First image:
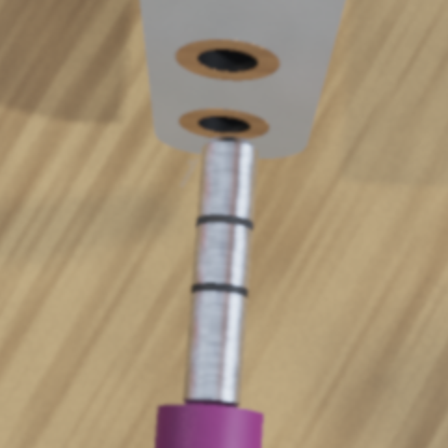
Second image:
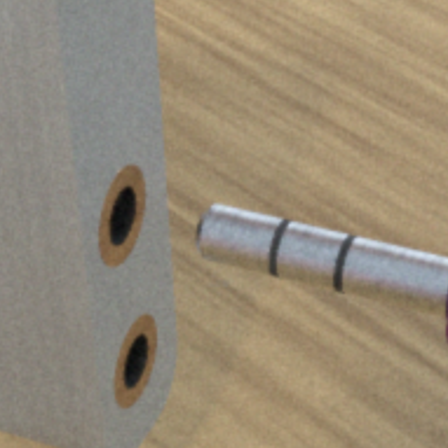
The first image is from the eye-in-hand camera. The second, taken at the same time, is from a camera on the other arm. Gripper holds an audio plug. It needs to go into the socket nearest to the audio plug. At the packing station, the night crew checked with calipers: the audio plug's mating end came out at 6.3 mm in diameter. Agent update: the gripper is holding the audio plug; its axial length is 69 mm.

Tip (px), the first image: [230, 142]
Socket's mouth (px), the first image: [227, 60]
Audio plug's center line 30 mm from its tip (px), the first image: [210, 411]
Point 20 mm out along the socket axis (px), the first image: [214, 235]
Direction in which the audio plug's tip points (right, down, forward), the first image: [0.07, -0.99, 0.11]
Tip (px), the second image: [203, 229]
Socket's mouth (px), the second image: [122, 216]
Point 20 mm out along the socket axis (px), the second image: [289, 256]
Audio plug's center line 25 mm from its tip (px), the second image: [418, 281]
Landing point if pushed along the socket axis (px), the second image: [126, 211]
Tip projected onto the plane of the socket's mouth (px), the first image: [236, 61]
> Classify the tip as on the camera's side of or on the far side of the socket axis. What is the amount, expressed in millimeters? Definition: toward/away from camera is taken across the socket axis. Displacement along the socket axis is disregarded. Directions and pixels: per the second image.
Far side, 0.8 mm
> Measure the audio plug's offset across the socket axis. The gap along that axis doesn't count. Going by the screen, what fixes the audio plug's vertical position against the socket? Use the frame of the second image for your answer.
Bring it lower
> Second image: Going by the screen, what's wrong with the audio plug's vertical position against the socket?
It's high
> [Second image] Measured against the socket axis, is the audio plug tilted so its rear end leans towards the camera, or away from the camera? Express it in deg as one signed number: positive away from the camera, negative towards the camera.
0
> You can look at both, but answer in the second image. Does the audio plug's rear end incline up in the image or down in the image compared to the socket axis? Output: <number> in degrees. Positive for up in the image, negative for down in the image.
0
